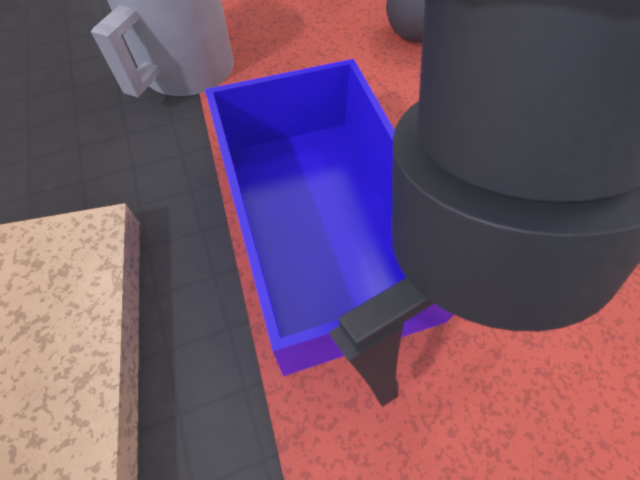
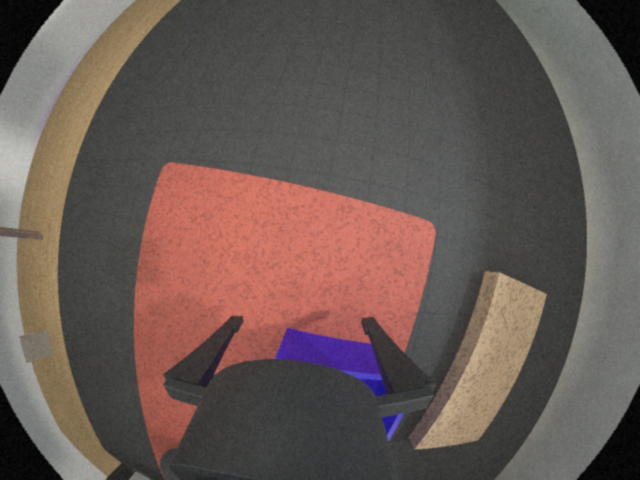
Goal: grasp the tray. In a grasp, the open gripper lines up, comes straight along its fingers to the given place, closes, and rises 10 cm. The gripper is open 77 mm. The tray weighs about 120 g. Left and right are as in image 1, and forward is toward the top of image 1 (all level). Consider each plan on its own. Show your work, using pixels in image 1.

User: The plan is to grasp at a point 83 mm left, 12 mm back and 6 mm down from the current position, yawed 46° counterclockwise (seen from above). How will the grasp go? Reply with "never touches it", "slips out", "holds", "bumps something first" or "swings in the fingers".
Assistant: Open fingertips: (251, 476) and (300, 297)
Their height above the table: 22 mm
Way in: clear.
The fingers overlap it by 31 mm from their tips.
Width at the pads: 8 mm
Once gripped, the pads press on it about 15° from head-on.
Weight: about 120 g
Center of mass: (321, 208)
That's more twist than the pads can resist.
Answer: swings in the fingers

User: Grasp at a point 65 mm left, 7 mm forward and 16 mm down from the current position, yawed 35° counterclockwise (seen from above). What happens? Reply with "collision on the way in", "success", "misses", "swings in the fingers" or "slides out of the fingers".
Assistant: Open fingertips: (283, 417) and (347, 272)
Their height above the table: 13 mm
Way in: clear.
The fingers overlap it by 40 mm from their tips.
Width at the pads: 13 mm
Once gripped, the pads press on it about 20° from head-on.
Weight: about 120 g
Center of mass: (321, 208)
That's more twist than the pads can resist.
Answer: swings in the fingers
